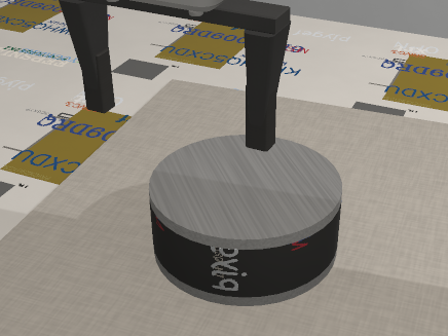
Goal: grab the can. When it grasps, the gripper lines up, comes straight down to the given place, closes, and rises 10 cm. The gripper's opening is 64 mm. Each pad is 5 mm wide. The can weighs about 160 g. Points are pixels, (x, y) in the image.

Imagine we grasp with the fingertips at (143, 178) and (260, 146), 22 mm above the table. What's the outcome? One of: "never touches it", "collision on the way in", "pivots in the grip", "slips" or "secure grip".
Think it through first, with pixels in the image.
Way in: clear.
The fingers overlap it by 13 mm from their tips.
They meet a corner or a slope.
That's too steep for friction to hold.
Answer: slips
